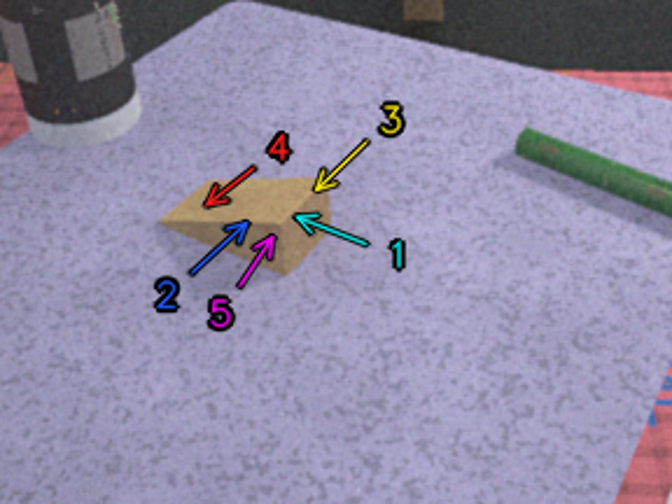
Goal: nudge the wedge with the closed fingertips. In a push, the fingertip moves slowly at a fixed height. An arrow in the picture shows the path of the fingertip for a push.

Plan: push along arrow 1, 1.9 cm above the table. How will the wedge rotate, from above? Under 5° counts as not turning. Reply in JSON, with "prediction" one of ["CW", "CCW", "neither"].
{"prediction": "neither"}
